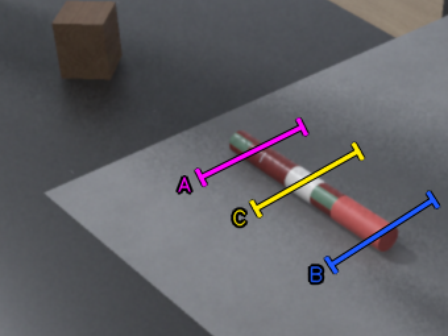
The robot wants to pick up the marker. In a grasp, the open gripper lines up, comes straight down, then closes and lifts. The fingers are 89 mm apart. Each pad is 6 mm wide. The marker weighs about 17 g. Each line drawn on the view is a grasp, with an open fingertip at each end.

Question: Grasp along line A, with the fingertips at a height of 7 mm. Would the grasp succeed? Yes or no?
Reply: Yes
